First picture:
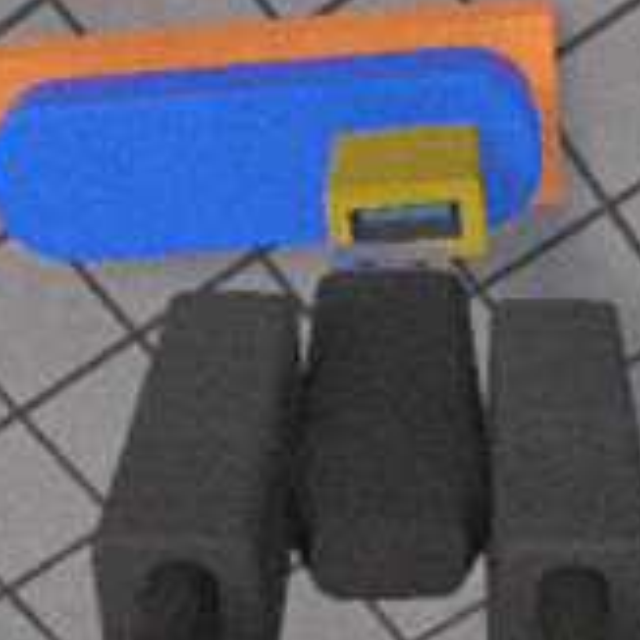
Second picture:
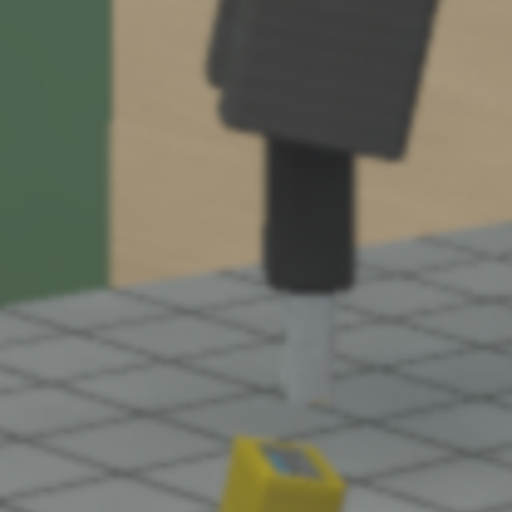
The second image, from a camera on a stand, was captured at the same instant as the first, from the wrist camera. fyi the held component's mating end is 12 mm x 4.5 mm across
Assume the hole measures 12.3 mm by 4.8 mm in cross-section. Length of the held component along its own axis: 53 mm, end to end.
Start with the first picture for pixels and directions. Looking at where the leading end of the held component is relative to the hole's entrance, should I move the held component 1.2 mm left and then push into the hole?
Not yet. That move goes the wrong way. Tilt the held component's rear end 11° to the far side, pivoting on its tip. Roll it 7° counterclockwise, as seen from its rear end. Shift the held component 1.2 mm right. Then guide it straight in.
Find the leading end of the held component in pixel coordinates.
(392, 263)
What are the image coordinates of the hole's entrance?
(405, 223)
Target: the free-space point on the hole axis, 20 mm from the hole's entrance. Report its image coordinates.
(399, 332)
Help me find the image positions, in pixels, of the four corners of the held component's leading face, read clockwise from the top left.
(333, 242), (450, 244), (449, 284), (333, 283)
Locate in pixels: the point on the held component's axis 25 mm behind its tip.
(391, 372)
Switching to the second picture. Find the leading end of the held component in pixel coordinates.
(307, 393)
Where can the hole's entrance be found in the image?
(290, 461)
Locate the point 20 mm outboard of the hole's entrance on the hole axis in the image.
(329, 283)
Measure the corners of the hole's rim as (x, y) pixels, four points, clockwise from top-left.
(257, 443), (300, 449), (324, 480), (280, 474)
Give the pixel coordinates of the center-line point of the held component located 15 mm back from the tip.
(308, 254)
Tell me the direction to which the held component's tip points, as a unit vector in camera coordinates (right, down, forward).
[-0.05, 0.98, 0.19]
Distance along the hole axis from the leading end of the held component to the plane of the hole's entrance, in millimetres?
8.0 mm
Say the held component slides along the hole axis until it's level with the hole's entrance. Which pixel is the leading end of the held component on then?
(291, 464)
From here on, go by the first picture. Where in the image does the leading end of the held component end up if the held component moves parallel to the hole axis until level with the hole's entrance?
(395, 223)
